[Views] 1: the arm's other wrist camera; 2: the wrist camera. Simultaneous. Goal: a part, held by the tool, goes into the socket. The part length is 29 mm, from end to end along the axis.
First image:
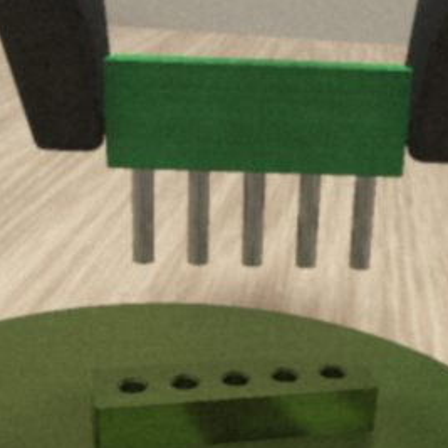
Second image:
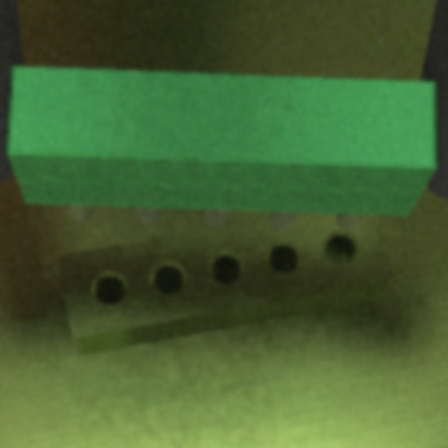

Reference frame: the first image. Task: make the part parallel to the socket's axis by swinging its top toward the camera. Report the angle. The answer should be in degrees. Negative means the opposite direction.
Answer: 4
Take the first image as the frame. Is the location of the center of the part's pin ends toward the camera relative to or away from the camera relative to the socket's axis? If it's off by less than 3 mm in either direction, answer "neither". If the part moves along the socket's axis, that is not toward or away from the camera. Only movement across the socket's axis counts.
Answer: neither
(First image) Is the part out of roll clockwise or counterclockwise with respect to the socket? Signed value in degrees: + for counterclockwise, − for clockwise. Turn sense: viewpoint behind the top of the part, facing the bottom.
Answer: -12
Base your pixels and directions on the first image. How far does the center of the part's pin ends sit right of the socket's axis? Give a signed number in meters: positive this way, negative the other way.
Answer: 0.0017
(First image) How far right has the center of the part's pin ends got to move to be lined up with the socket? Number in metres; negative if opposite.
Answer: -0.0017
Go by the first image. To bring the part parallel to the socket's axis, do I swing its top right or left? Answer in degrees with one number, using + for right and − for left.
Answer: 1
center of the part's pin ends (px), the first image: (251, 264)
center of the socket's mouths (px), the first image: (235, 378)
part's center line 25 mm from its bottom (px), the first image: (257, 91)
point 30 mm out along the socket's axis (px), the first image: (243, 192)
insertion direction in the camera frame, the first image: [-0.05, 0.91, 0.40]
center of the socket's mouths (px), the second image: (226, 267)
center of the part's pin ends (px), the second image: (216, 214)
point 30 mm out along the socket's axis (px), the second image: (232, 172)
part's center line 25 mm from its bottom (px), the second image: (222, 132)
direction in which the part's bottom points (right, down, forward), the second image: [-0.04, 0.18, 0.98]
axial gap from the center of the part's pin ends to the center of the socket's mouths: 0.0191 m
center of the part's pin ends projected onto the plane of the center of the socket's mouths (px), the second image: (213, 270)
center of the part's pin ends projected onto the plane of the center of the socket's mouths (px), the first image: (246, 377)
